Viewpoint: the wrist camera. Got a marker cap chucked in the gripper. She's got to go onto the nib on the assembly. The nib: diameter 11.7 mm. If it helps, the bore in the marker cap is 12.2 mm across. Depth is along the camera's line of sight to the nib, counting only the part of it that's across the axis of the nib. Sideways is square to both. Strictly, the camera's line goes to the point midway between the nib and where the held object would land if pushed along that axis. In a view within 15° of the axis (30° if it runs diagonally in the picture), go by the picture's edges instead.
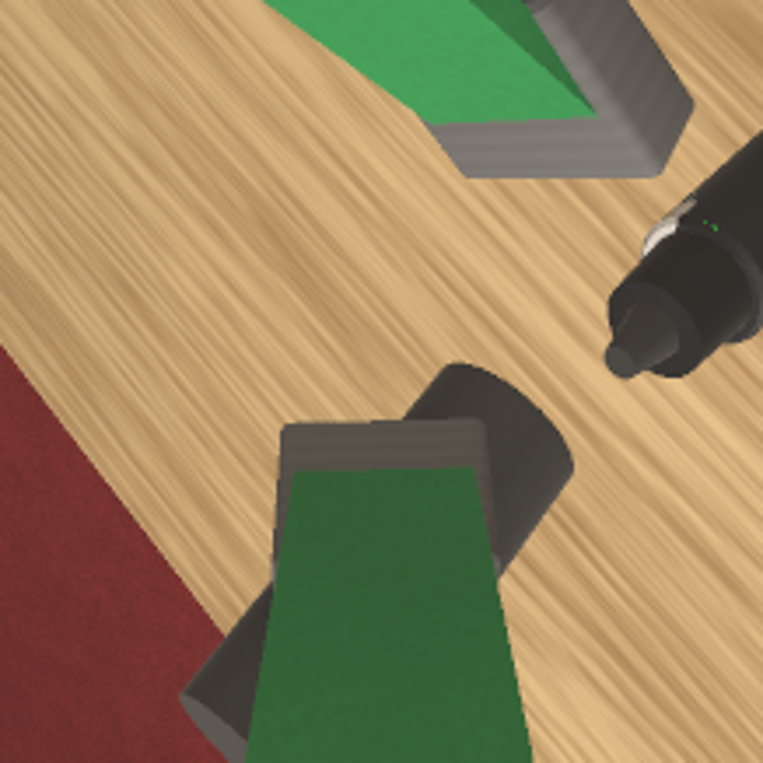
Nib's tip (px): (619, 363)
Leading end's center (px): (507, 420)
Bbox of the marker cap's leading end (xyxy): [442, 360, 575, 479]
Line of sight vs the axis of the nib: 48.3 degrees
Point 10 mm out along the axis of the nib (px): (559, 421)
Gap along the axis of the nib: 12.6 mm
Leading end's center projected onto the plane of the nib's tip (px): (583, 348)
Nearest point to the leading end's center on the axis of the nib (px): (543, 437)
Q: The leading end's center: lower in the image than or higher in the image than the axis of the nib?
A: Higher
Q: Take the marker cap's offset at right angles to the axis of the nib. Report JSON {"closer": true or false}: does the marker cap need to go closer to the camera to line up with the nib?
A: {"closer": true}
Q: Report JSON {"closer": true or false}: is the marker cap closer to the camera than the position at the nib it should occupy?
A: {"closer": false}
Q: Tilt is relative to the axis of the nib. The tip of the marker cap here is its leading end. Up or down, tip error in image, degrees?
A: Up 8.5°
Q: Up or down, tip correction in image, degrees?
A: Down 8.5°
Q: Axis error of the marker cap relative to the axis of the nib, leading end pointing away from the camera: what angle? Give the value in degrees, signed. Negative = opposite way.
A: -15.4
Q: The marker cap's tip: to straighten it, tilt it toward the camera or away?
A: Away, by 15.4°.
